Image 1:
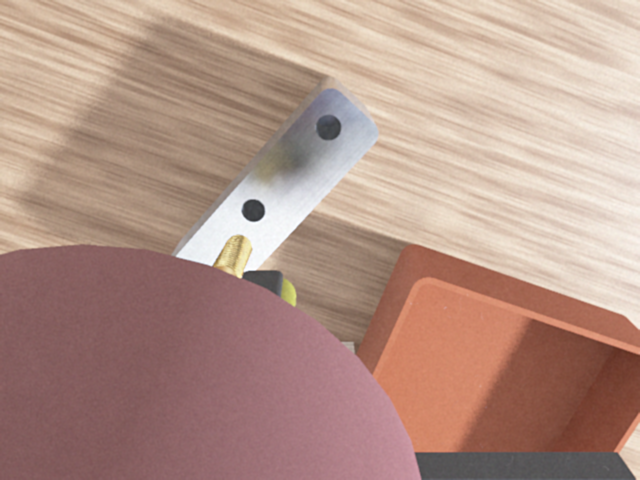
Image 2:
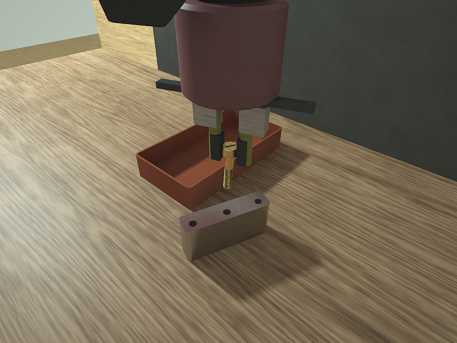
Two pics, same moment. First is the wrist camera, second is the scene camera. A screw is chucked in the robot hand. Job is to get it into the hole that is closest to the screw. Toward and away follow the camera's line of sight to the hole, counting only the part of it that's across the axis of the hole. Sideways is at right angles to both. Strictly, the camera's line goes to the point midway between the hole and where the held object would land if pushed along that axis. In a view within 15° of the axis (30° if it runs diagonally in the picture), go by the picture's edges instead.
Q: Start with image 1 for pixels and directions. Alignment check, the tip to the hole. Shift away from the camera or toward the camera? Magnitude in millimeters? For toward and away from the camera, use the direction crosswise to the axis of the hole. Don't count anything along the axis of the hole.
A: away, 0.1 mm
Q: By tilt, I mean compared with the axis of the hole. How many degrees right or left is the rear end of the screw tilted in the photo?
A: 3° left.
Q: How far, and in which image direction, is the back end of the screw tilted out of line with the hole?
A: 3° to the left
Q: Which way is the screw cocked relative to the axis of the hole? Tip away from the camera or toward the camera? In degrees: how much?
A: toward, 1°
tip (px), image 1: [239, 246]
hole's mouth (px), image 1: [253, 210]
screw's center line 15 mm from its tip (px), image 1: [228, 267]
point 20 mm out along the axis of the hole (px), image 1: [246, 230]
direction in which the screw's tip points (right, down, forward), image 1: [0.06, -0.35, 0.94]
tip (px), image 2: [227, 186]
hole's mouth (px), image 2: [226, 212]
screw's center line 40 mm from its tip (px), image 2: [230, 152]
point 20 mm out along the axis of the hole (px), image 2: [227, 197]
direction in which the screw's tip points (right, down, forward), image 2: [-0.06, 0.78, 0.62]
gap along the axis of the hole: 34.7 mm
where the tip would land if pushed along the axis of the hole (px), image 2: [226, 212]
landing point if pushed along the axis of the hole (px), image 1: [253, 210]
